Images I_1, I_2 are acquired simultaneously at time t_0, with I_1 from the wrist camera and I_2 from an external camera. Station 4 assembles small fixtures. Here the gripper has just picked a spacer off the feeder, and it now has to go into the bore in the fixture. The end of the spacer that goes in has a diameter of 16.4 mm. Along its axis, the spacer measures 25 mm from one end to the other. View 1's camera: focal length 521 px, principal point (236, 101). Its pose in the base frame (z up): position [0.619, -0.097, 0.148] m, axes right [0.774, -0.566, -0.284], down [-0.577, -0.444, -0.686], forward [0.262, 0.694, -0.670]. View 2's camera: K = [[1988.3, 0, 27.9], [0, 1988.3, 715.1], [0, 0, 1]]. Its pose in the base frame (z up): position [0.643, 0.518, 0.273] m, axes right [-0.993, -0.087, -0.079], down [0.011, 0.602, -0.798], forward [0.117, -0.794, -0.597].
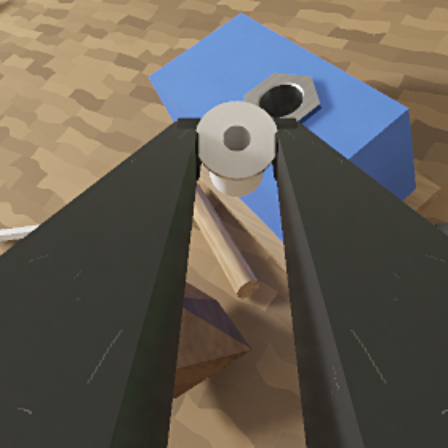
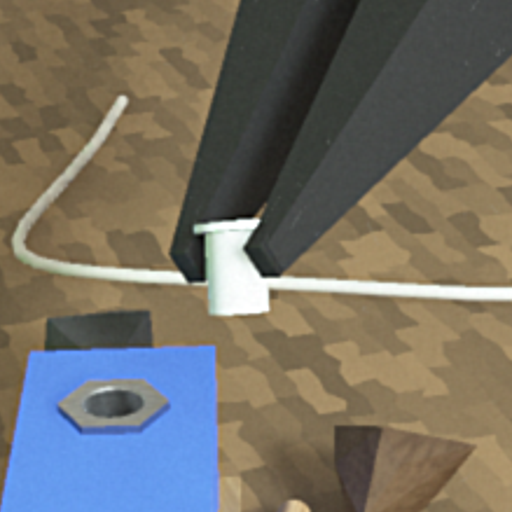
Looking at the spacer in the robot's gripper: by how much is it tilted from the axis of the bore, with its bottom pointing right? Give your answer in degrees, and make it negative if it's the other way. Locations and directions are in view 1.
-11

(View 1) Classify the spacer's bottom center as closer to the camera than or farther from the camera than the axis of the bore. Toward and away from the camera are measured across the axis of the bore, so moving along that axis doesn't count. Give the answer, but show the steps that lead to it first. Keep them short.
View 1: bottom at (236, 170), bore at (280, 99)
View 2: bottom at (238, 312), bore at (113, 402)
Let g be the gap along the axis, d the offset away from view 1's camera, and s the offset to the right in view 1
s ≈ -22.3 mm
In view 1 it looks -16.5 mm out along the axis: 0.72 g + 0.69 d + 0.05 s = -16.5
In view 2 it looks 22.3 mm out along the axis: 0.88 g - 0.42 d + 0.21 s = 22.3
Solving: g = 13.4 mm, d = -36.2 mm
Answer: closer

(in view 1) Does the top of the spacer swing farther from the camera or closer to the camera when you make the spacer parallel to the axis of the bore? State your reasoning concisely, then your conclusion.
If it were straight, the spacer would be seen about 41° from end-on
It's seen about 20° from end-on
Its top leans 41 - 20 = 21° closer to the camera, so its bottom points farther from the camera
Answer: farther

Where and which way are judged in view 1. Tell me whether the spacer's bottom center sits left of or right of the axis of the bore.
left
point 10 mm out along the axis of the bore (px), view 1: (274, 80)
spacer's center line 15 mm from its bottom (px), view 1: (236, 152)
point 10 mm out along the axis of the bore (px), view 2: (111, 369)
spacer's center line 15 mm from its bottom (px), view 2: (236, 257)
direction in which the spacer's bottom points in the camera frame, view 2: [0.08, 0.97, 0.22]
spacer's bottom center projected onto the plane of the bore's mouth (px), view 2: (239, 355)
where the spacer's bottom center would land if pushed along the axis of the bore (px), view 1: (248, 195)

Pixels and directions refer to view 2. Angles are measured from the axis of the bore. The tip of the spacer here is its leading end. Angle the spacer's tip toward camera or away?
away

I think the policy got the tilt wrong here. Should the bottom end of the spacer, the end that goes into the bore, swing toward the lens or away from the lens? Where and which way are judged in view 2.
away
